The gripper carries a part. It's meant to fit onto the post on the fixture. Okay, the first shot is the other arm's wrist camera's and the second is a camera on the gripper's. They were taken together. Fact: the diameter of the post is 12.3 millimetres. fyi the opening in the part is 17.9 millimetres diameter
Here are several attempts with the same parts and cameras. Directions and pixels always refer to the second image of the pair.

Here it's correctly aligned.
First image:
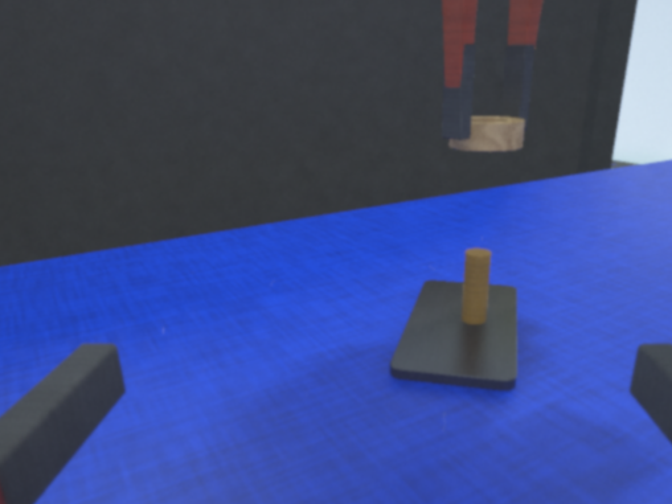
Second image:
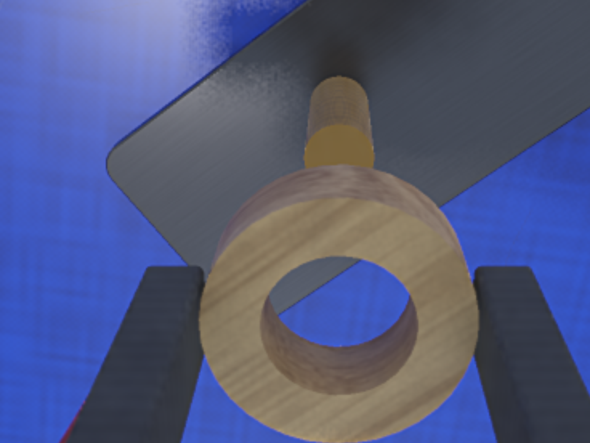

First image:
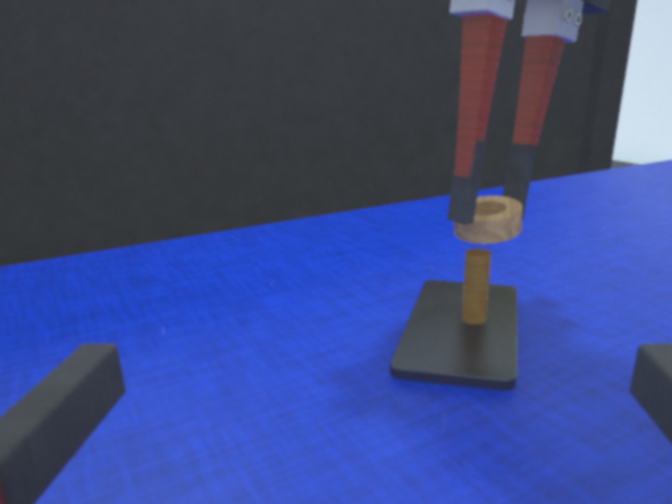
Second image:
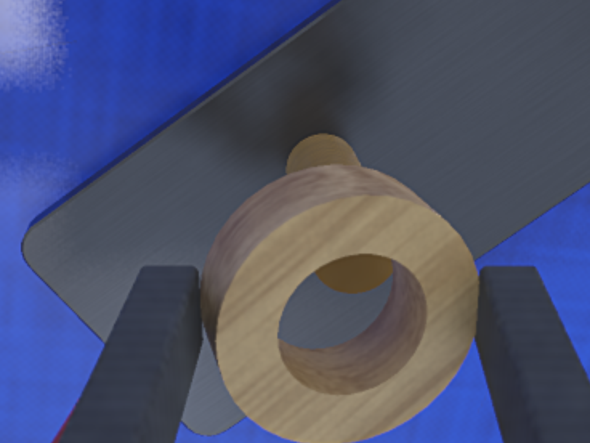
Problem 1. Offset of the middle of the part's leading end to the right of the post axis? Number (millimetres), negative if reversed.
-5.0

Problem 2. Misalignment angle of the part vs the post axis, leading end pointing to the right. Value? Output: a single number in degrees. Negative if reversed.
-9

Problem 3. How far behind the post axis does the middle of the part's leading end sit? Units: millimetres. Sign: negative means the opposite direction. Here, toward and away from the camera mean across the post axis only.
-2.0

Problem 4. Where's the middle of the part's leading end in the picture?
[325, 284]

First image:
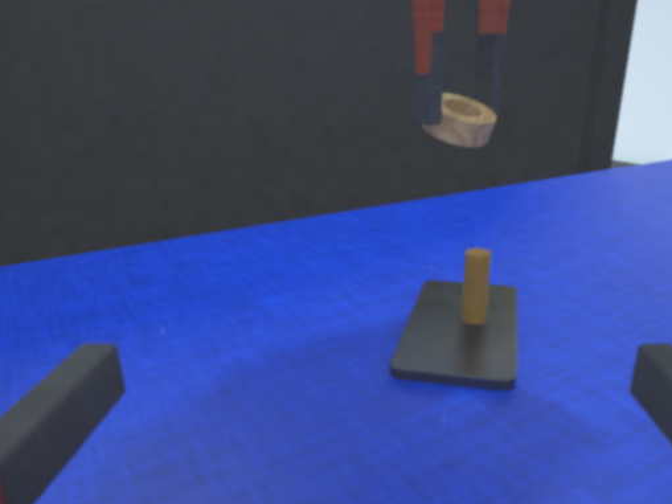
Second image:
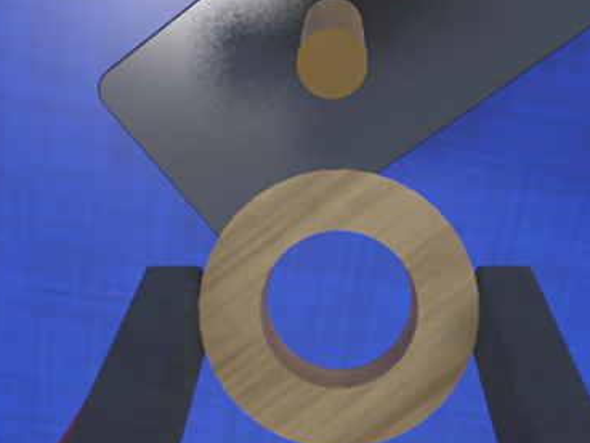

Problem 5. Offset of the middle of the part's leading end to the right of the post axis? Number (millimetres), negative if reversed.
+1.5

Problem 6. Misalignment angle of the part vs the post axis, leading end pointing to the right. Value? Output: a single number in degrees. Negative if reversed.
0

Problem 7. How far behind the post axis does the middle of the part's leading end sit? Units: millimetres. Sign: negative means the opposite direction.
+17.3

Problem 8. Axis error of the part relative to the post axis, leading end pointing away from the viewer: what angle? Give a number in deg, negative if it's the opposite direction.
+21

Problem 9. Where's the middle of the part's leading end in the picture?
[339, 297]

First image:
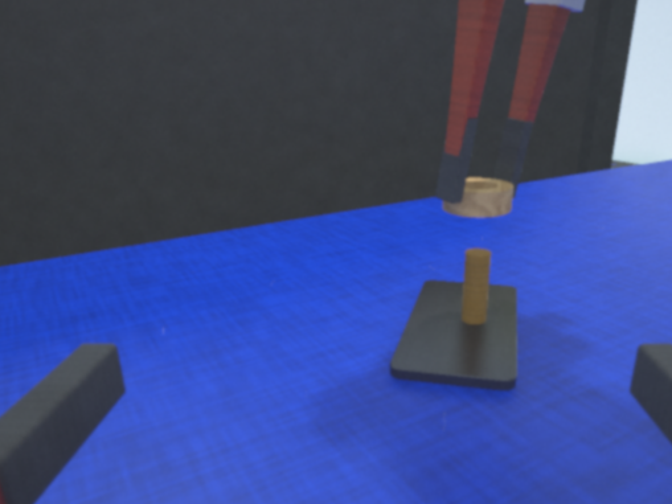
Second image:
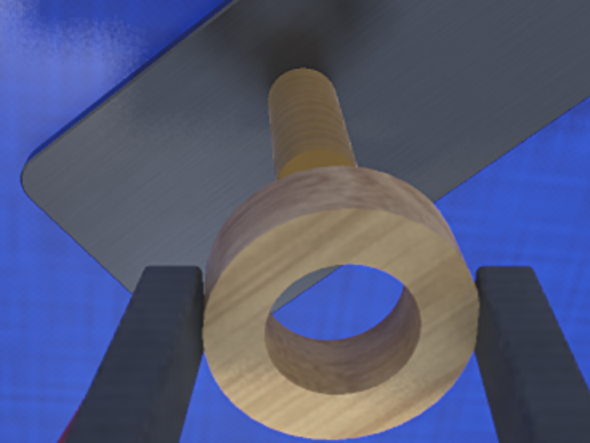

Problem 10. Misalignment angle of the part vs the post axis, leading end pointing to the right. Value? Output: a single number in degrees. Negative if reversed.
0

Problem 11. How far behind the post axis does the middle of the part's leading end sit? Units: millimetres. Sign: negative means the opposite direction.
+2.6

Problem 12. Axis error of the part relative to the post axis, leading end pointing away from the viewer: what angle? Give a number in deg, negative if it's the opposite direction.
0

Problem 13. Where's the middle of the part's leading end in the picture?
[333, 280]

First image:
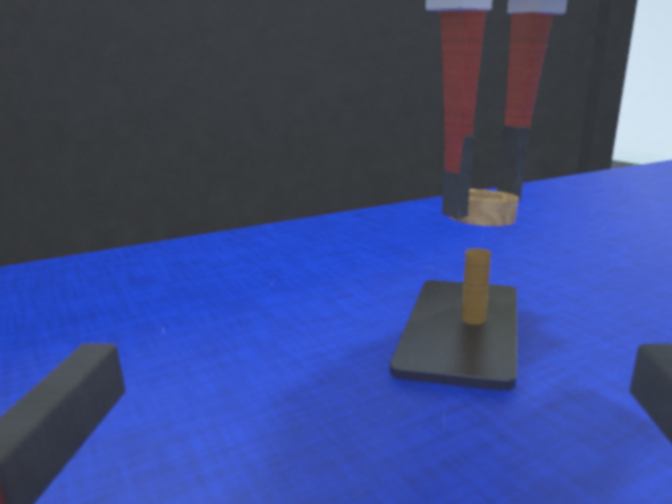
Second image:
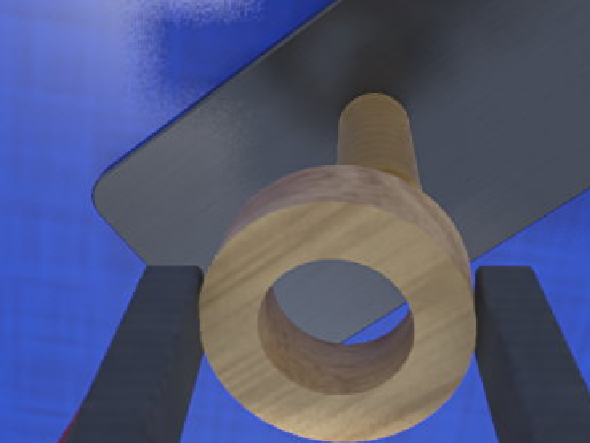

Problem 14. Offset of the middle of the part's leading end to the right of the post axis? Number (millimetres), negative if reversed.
-4.9

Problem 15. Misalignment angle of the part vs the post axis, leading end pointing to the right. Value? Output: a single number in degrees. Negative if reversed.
+4

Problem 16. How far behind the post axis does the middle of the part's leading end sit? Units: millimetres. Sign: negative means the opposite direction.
+3.2

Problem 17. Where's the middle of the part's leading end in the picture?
[343, 282]
